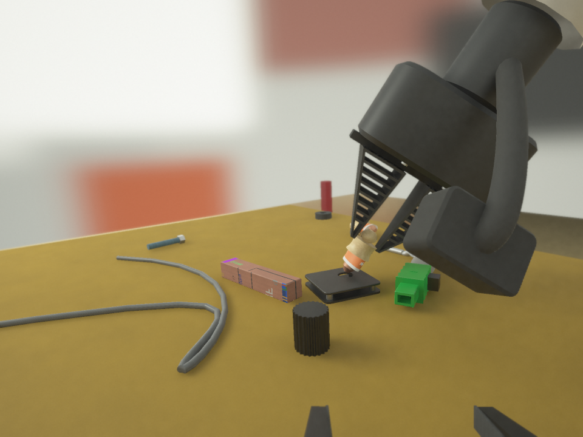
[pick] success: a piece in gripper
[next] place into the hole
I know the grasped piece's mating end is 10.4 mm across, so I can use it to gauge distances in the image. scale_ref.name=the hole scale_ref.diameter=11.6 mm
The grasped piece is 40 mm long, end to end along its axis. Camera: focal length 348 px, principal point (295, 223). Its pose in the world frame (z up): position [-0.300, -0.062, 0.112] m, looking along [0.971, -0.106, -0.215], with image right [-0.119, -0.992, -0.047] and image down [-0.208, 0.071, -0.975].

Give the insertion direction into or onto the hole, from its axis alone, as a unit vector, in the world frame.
[0.00, 0.00, -1.00]
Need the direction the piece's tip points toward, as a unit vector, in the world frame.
[0.07, 0.54, -0.84]
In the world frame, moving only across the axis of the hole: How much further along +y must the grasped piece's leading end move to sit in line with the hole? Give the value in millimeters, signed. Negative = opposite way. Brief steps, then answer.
Move right ≈ -0.5 mm, along [-0.25, -0.97, 0.00]
Move to the far side ≈ -3.8 mm, along [0.97, -0.25, 0.00]
y: -0.5 × -0.97 + -3.8 × -0.25 = 1.4 mm
Final answer: 1.4
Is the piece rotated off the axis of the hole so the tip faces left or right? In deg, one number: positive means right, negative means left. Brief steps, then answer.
Tip at (346, 271)
30 mm back along its center line: (365, 241)
If it were straight, that would be at (345, 236)
The difference has a component of 20.5 px right
At about 1.26 px/mm, that's 20.5 / 1.26 = 16.3 mm
Its back end leans asin(16.3 / 30) = 33° that way, so its tip points left
Final answer: -33
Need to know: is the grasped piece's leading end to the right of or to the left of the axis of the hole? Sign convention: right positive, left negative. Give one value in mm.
0.5
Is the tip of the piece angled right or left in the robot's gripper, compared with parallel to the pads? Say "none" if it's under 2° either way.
none
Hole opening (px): (345, 274)
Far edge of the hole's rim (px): (345, 272)
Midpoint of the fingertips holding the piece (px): (364, 243)
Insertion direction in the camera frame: [0.05, 0.98, 0.22]
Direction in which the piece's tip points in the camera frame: [-0.51, 0.84, 0.19]
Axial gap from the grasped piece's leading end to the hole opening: 1.4 mm
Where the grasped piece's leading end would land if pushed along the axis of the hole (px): (346, 273)
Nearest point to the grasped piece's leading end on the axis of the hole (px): (345, 273)
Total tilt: 33°
